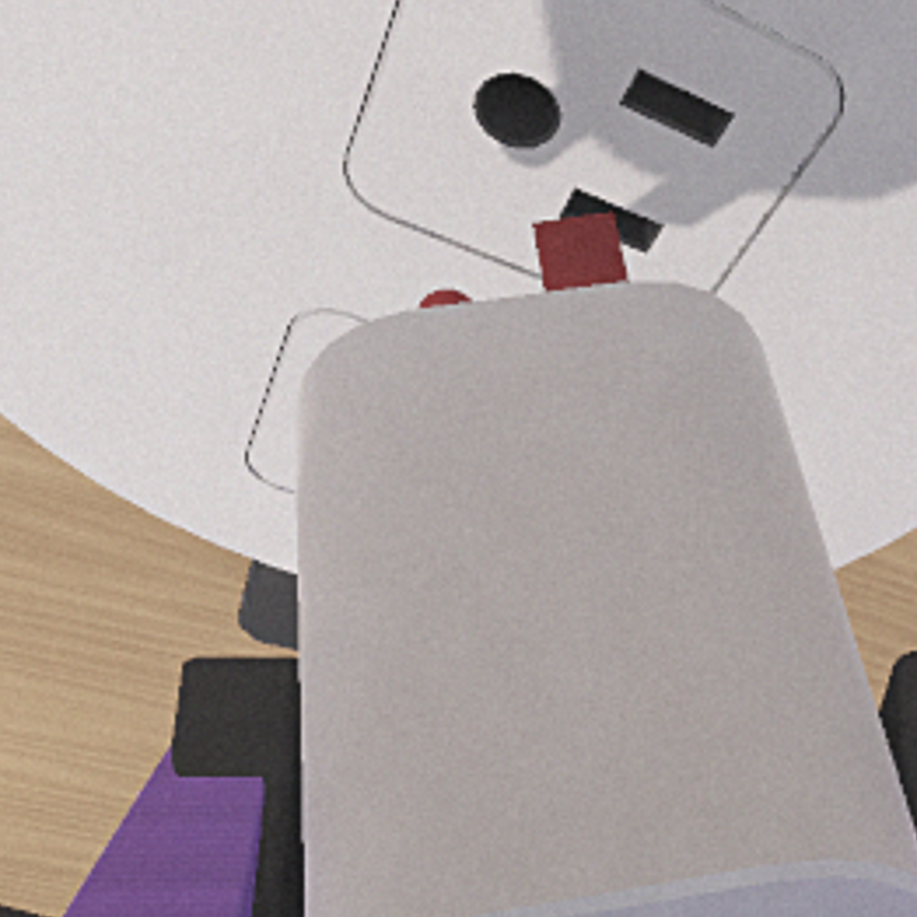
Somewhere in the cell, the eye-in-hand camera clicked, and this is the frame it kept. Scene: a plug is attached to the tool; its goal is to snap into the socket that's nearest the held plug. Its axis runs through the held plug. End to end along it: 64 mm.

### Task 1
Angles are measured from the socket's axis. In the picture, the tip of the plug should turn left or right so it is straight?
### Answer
right

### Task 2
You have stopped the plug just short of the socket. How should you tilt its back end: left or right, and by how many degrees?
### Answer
Left, 10°

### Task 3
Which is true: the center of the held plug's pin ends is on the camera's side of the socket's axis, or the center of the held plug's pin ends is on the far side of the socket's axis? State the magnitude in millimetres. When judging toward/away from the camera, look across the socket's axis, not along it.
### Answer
6.7 mm to the far side

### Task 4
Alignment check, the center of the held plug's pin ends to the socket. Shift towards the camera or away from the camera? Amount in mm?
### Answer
6.7 mm towards

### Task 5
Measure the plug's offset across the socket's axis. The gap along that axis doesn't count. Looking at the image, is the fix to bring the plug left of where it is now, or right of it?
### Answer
The fix is to bring it right.

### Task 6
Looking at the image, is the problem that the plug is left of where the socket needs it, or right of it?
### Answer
It's left of it.

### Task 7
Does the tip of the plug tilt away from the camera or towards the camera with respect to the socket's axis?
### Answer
away

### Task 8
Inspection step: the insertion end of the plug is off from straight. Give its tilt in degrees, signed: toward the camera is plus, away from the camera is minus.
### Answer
-10°

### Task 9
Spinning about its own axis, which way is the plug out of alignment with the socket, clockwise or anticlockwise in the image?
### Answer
It's out anticlockwise.

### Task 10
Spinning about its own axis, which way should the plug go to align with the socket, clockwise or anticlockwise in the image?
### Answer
It should go clockwise.

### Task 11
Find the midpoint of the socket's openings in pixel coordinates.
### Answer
(585, 142)

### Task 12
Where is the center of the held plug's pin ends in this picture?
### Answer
(518, 300)

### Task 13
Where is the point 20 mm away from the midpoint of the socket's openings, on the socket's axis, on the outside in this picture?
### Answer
(569, 331)

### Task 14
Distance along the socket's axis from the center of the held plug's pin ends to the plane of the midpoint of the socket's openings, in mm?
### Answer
11.3 mm

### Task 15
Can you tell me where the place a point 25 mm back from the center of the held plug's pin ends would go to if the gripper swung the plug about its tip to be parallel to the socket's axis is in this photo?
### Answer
(490, 557)

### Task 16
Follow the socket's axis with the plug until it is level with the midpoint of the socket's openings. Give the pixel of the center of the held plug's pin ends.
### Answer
(530, 200)
